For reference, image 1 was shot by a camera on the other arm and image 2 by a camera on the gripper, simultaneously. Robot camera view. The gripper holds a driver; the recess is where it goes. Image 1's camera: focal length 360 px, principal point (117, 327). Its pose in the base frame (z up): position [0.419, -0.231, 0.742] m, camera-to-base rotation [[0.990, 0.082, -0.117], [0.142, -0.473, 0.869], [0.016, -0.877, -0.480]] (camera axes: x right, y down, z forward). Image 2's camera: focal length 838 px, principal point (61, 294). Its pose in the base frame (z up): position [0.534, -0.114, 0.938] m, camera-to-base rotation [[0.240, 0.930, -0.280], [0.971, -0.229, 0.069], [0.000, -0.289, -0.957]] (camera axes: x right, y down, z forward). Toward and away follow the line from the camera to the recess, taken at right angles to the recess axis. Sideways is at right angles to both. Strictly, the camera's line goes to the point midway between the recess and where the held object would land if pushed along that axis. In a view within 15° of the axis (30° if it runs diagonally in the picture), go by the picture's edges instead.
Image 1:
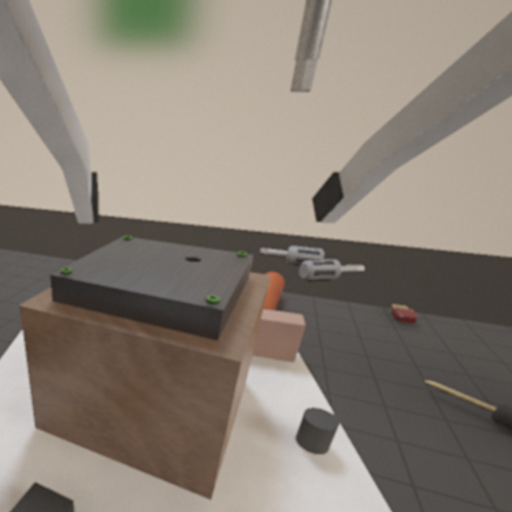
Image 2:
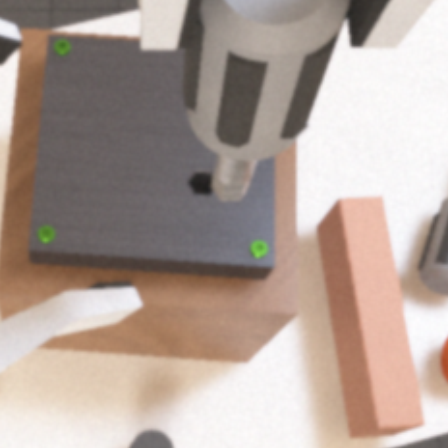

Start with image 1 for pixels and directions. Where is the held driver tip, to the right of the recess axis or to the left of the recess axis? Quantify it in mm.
34 mm right
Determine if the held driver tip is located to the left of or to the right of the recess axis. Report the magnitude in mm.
34 mm right
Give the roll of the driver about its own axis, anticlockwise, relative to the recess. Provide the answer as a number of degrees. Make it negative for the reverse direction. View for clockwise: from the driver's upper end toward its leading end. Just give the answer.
4
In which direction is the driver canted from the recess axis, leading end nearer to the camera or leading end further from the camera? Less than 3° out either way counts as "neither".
Further
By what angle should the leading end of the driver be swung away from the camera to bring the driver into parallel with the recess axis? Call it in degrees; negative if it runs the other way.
-6
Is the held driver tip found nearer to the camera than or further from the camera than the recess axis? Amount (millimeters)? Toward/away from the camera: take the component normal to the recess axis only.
10 mm nearer
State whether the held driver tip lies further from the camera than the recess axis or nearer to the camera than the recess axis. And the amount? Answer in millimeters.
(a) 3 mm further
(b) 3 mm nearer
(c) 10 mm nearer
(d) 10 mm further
c
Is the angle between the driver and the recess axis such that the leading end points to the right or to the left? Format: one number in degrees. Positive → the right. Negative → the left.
1
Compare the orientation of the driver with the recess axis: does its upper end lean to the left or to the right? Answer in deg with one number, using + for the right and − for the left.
-1
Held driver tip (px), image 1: (300, 92)
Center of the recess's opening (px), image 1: (192, 259)
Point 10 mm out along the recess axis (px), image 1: (195, 240)
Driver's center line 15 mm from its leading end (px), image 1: (310, 42)
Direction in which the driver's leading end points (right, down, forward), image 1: [0.04, 0.83, 0.55]
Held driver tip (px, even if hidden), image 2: (230, 187)
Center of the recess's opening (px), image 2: (202, 182)
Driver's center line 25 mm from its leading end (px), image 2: (241, 135)
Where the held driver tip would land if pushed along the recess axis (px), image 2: (185, 282)
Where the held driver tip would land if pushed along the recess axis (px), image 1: (260, 272)
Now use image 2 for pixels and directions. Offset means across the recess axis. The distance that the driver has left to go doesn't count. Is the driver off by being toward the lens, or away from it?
Toward the lens, 35 mm.
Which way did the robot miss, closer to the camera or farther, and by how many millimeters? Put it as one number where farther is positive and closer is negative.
-35 mm
